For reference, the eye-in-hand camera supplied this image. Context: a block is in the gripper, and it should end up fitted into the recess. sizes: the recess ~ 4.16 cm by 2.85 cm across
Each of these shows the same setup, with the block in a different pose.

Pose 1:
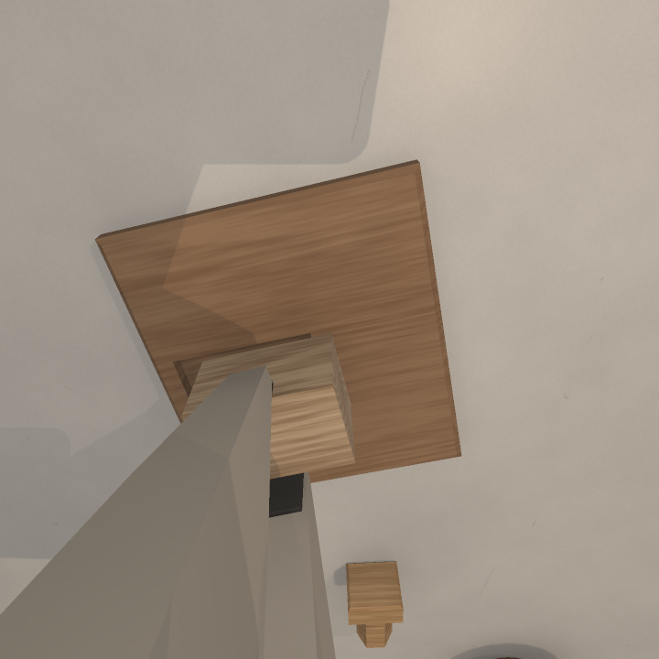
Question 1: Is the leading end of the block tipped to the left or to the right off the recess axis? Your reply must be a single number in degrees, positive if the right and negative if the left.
0.0
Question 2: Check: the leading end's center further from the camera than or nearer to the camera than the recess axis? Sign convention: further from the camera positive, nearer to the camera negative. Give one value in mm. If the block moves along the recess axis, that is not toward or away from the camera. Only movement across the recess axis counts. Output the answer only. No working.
-3
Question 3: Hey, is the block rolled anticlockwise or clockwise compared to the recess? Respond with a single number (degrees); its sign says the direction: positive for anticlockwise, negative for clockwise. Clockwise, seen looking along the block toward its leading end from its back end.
+0.6
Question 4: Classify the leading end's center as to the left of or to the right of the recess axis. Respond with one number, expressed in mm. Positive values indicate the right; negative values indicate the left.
+7
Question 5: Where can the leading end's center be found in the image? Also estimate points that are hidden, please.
[278, 382]

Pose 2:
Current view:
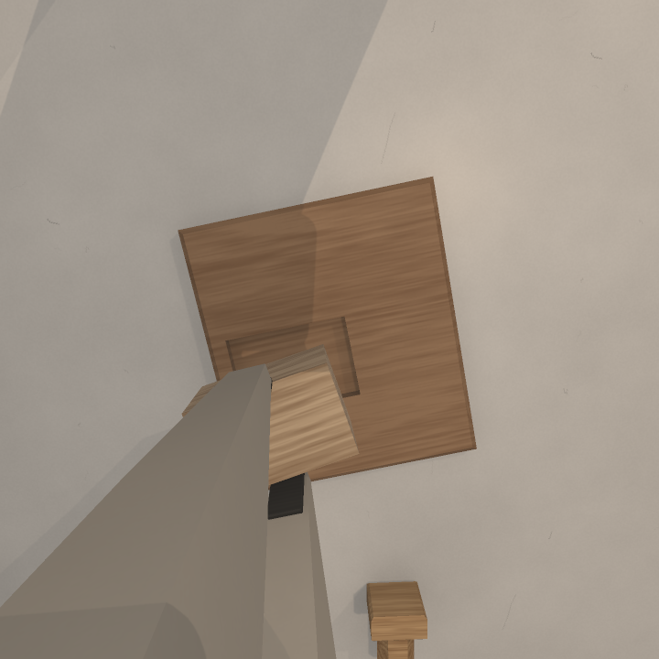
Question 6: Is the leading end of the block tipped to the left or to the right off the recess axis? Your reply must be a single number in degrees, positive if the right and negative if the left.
-1.2
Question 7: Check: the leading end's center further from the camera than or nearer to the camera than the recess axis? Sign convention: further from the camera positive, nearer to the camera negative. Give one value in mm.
+6
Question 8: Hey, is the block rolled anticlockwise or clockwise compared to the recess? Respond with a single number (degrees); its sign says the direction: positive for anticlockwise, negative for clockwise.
+7.5
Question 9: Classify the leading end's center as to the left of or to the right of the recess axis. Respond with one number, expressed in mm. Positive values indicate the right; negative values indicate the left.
-3
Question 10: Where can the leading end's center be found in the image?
[277, 403]

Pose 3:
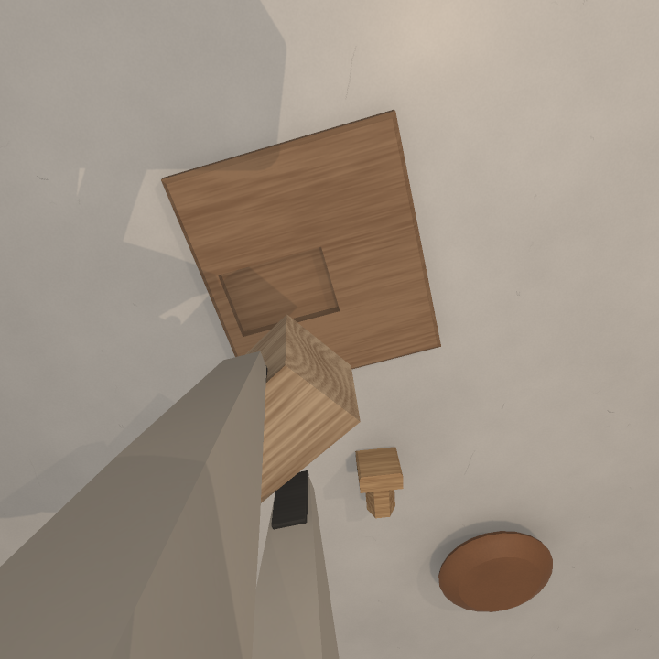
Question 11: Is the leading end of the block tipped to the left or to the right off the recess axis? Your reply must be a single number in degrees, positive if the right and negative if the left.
-0.6
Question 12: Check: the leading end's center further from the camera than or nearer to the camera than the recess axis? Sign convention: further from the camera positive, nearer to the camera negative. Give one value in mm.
+3
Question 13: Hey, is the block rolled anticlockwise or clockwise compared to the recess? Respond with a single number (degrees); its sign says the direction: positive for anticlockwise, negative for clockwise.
+30.6
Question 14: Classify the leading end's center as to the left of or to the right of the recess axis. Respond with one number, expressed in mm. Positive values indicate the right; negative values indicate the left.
+1
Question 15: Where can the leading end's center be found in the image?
[275, 381]

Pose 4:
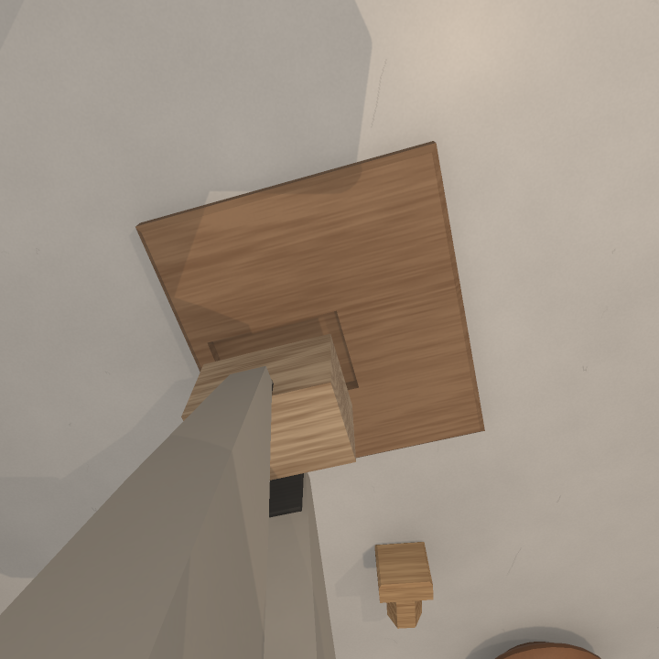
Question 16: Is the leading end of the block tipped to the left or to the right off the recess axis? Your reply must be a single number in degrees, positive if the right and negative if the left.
0.0
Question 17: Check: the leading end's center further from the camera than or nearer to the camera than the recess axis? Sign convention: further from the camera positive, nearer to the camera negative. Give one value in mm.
+1
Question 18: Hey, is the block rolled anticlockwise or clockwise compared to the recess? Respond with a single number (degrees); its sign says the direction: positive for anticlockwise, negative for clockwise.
0.0
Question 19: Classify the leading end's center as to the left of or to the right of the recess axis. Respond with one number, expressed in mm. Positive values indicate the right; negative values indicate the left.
-1
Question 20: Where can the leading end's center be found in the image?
[279, 385]

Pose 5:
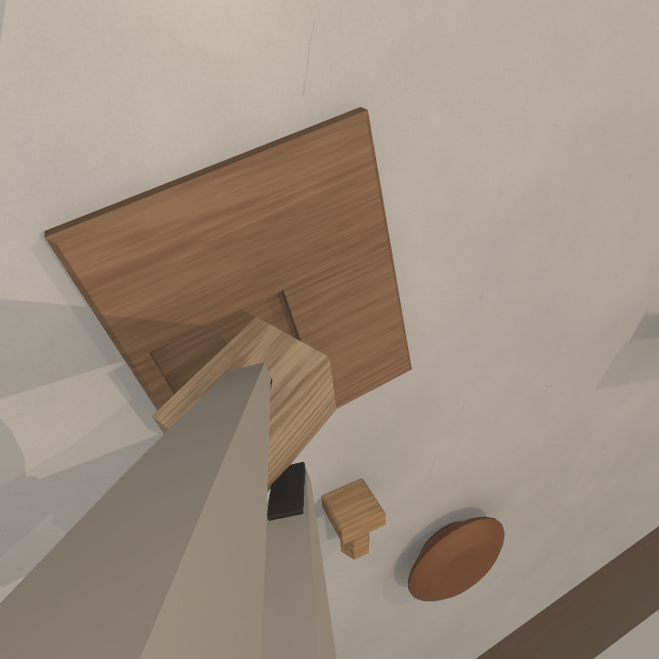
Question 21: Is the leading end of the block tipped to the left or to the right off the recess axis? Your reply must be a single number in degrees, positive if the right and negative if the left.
-25.5
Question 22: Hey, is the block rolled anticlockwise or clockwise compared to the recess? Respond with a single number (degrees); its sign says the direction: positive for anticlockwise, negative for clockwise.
0.0
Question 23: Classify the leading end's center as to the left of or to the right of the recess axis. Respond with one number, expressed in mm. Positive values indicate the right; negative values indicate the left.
-8
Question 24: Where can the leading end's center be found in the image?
[219, 389]

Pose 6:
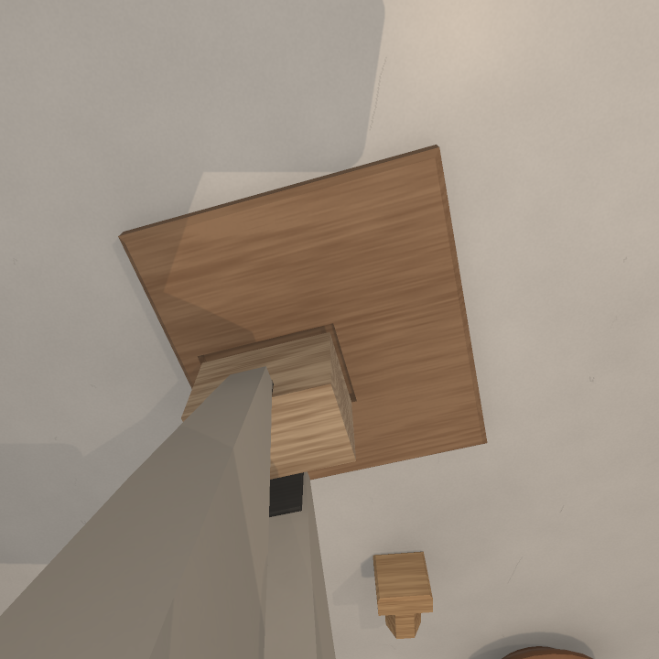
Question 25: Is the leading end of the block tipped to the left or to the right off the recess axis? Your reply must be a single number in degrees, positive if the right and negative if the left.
0.0
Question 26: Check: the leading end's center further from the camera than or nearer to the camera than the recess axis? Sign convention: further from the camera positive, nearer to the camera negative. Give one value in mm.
0
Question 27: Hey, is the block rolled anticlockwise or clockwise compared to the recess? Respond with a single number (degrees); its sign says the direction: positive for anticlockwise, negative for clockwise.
0.0
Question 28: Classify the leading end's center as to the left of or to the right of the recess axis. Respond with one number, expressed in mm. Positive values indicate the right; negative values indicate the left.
0
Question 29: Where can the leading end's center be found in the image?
[278, 382]

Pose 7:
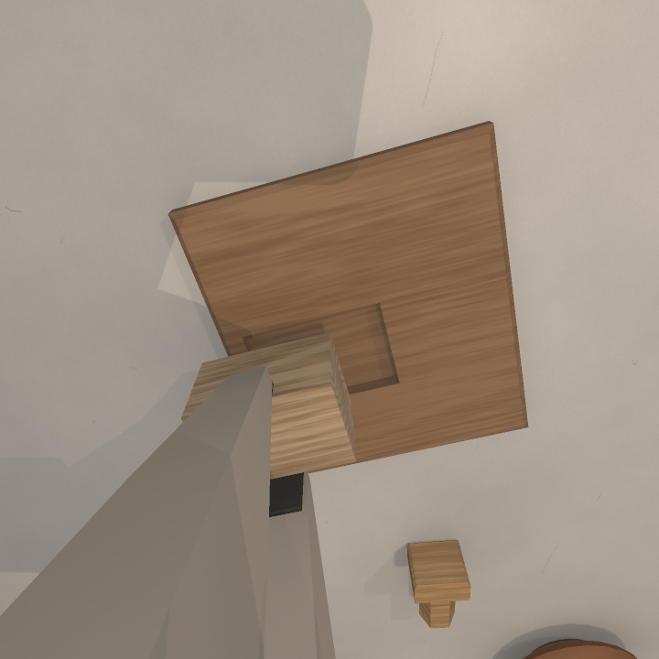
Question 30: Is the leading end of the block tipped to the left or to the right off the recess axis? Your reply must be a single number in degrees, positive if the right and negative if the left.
-0.3
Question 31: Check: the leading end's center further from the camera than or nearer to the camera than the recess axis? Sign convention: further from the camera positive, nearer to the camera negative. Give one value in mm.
+7
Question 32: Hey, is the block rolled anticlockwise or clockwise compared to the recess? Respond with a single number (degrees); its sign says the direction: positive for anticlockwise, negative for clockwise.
0.0
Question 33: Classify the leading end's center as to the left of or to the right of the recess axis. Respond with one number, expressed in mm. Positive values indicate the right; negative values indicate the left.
-13
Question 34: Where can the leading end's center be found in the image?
[278, 382]

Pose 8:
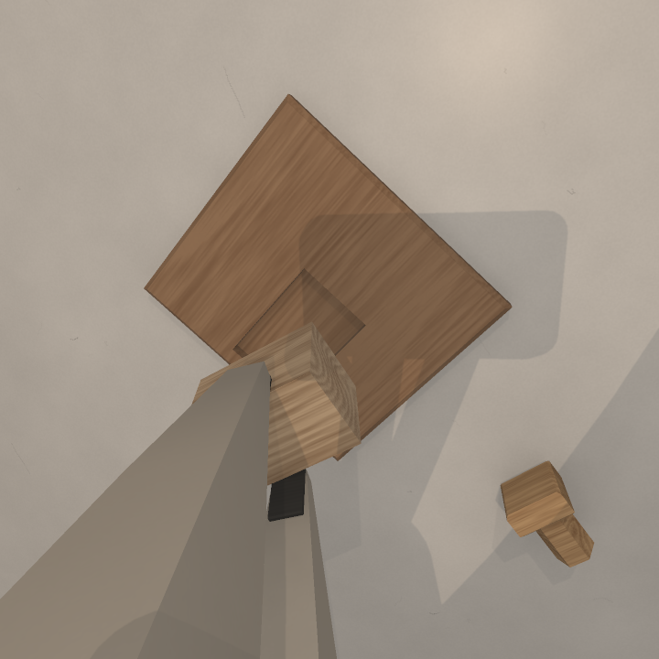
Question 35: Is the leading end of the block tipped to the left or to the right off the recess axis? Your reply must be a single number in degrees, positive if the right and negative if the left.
-11.6
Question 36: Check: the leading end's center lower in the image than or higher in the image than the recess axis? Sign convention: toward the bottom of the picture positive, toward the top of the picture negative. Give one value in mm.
+4
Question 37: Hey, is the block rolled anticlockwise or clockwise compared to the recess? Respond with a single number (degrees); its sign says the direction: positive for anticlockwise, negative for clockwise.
-19.4
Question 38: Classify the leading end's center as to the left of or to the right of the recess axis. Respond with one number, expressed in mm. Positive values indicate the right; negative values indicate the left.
+2
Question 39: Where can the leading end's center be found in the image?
[278, 382]
